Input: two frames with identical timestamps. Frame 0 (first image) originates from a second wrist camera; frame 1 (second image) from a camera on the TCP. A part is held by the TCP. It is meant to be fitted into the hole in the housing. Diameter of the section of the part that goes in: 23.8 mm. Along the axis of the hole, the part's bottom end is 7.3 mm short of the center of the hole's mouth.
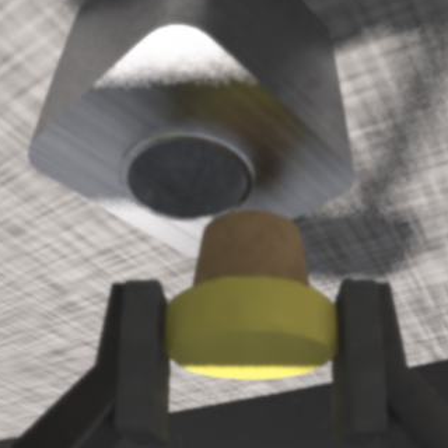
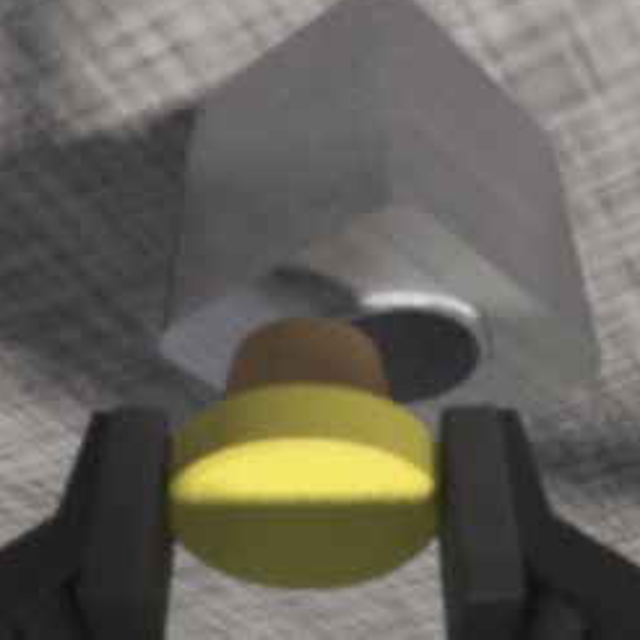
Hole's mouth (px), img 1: (186, 182)
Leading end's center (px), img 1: (250, 235)
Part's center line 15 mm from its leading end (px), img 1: (250, 301)
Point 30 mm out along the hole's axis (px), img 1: (176, 311)
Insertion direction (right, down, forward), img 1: [0.01, -0.90, 0.43]
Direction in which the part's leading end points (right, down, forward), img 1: [0.01, -0.94, 0.33]
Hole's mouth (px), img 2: (397, 360)
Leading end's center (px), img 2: (306, 367)
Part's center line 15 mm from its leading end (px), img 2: (304, 453)
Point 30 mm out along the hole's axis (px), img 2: (408, 540)
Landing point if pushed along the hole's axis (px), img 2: (306, 326)
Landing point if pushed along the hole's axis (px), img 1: (250, 208)
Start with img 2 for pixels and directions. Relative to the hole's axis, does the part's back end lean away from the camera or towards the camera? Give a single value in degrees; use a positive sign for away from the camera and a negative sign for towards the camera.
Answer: -7
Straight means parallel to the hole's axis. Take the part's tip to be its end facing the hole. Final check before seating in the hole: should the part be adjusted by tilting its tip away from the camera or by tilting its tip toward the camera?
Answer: It should be adjusted by tilting its tip 7° toward the camera.
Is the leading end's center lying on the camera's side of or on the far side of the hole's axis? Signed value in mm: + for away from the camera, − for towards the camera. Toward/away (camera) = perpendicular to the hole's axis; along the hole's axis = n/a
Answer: -9
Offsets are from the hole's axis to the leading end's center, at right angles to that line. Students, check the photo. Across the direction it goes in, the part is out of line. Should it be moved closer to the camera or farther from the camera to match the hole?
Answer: Farther
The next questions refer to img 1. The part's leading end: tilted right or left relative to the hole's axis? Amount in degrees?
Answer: 0°
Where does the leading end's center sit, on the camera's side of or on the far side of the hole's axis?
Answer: Far side
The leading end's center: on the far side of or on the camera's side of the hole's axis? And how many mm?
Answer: 8 mm to the far side
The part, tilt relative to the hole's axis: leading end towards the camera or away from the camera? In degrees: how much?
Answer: 7° towards
